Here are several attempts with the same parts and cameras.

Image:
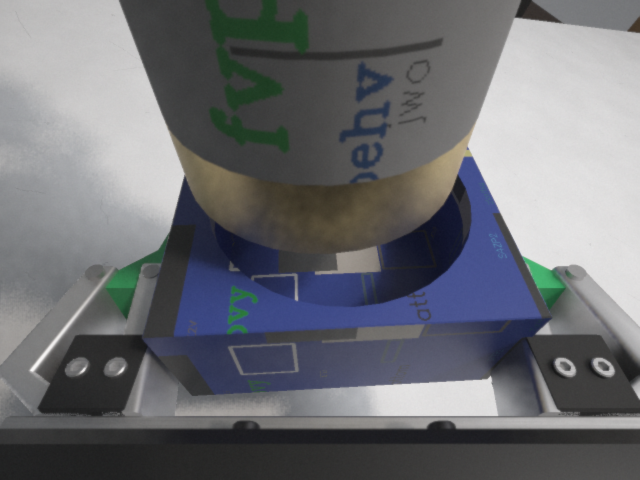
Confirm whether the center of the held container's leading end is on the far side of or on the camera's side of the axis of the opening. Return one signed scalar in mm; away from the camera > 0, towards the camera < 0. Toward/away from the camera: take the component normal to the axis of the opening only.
+0.8

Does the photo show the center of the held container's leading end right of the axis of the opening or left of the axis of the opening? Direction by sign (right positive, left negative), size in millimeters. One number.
-5.1

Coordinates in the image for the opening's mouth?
(339, 192)

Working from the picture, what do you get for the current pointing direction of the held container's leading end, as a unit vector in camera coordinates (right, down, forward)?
[0.01, 0.63, 0.77]

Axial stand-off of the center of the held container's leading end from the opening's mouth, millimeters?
11.5 mm

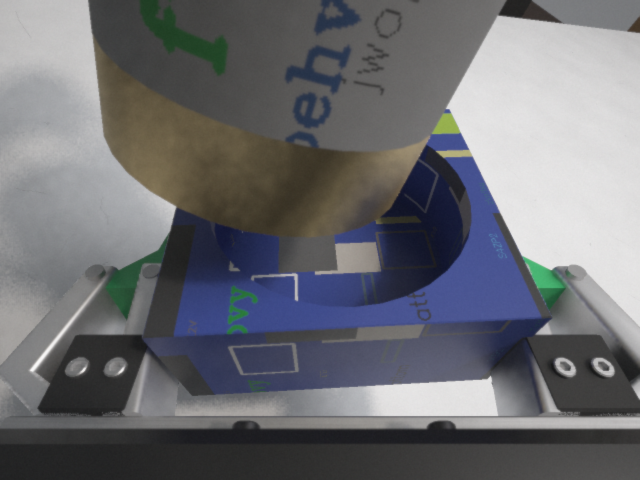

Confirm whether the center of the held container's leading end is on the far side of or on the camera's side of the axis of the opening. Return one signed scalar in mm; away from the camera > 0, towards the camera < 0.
-1.8

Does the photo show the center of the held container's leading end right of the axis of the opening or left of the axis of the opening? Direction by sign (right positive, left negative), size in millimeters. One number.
-17.7

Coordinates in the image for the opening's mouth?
(339, 192)

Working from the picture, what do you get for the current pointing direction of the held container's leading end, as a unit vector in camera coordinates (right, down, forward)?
[-0.29, 0.69, 0.66]

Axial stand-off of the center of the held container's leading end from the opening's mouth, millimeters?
18.0 mm

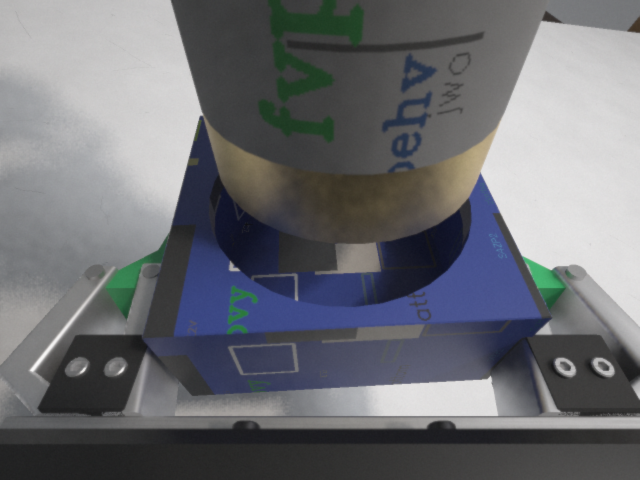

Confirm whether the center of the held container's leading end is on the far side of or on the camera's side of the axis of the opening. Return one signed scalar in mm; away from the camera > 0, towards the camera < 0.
+4.0

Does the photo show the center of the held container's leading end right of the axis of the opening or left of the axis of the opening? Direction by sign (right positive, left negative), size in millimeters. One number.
+1.0

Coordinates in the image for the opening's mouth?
(339, 192)

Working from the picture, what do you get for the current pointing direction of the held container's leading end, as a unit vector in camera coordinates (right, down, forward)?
[0.01, 0.65, 0.76]

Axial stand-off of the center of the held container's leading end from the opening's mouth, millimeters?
9.9 mm

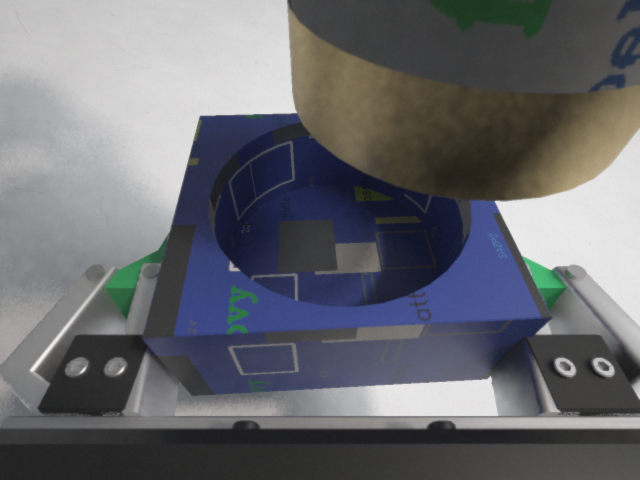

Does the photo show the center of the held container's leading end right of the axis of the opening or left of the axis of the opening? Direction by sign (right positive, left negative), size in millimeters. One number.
+20.5

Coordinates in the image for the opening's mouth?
(339, 192)

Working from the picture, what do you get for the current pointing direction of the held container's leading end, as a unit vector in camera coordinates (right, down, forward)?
[-0.01, 0.63, 0.78]

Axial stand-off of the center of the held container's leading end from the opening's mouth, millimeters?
28.0 mm

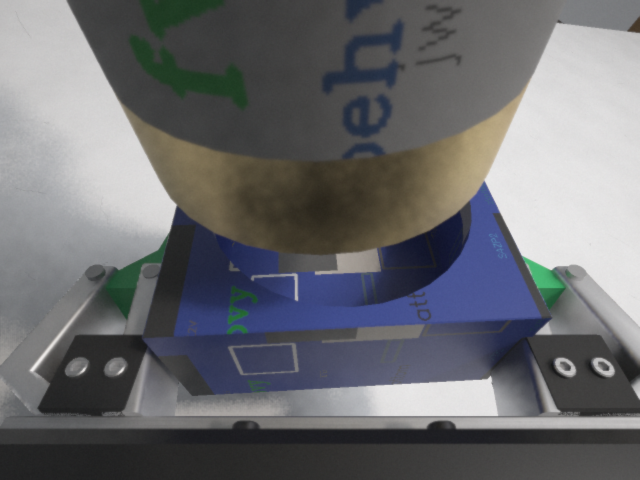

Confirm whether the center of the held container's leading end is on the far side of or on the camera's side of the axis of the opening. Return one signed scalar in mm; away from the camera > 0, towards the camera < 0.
-9.5

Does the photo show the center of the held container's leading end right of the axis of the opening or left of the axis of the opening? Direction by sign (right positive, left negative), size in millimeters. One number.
-4.5

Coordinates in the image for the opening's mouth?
(339, 192)

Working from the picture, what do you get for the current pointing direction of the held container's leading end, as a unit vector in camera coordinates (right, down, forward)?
[0.03, 0.60, 0.80]

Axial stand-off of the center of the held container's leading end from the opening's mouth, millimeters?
26.4 mm

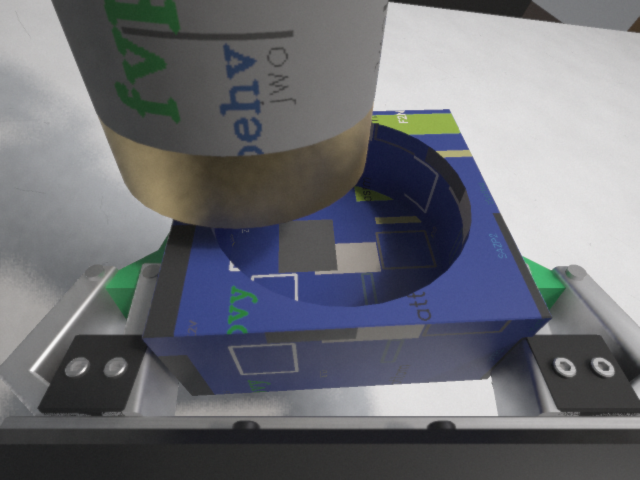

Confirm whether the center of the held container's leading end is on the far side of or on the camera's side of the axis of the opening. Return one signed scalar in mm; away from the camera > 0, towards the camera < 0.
+11.6

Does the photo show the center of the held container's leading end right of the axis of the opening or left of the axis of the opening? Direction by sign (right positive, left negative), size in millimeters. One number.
-23.7

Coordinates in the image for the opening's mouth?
(339, 192)

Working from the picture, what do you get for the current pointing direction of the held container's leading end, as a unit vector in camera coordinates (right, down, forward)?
[-0.04, 0.72, 0.69]

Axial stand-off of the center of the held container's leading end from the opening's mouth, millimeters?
4.5 mm

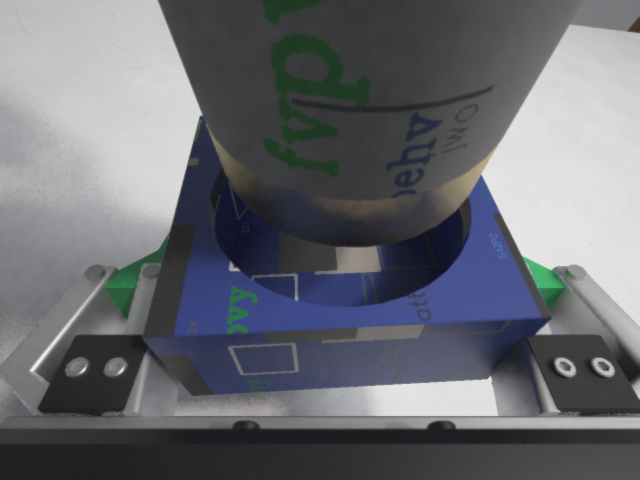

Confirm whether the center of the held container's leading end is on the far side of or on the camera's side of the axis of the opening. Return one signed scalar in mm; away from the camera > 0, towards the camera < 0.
+6.0

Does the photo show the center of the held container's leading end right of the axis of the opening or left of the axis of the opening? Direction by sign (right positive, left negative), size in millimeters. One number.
+1.6

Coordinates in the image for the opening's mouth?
(339, 192)

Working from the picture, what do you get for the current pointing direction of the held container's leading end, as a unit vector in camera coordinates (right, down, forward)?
[0.02, 0.47, 0.88]

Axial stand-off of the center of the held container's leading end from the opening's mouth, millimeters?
13.2 mm

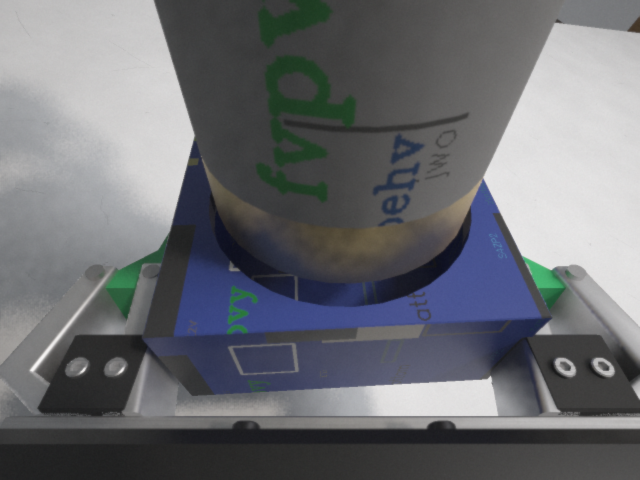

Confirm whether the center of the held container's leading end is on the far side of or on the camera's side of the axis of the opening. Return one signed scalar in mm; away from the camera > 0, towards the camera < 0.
0.0

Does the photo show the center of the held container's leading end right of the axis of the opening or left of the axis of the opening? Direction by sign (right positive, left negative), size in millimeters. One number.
0.0

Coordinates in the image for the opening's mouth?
(339, 192)

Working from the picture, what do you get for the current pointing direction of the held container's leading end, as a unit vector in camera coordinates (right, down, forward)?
[-0.01, 0.63, 0.78]

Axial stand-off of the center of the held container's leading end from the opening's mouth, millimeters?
3.0 mm
